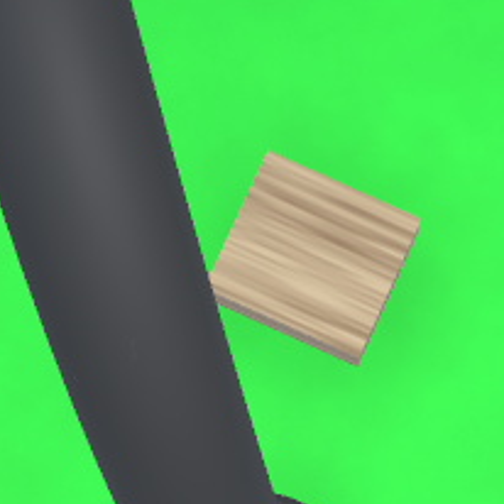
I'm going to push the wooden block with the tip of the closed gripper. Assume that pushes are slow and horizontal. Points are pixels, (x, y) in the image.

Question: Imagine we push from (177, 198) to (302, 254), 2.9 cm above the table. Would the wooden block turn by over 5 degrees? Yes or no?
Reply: No
